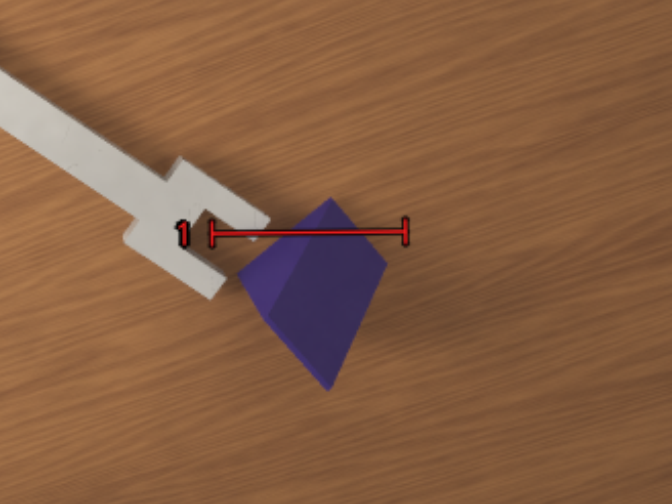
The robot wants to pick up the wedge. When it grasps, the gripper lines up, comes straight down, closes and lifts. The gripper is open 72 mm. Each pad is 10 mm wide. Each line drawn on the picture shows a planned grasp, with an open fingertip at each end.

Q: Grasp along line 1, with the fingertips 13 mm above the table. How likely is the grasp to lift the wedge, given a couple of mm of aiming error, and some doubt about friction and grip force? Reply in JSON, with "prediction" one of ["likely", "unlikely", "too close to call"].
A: {"prediction": "unlikely"}
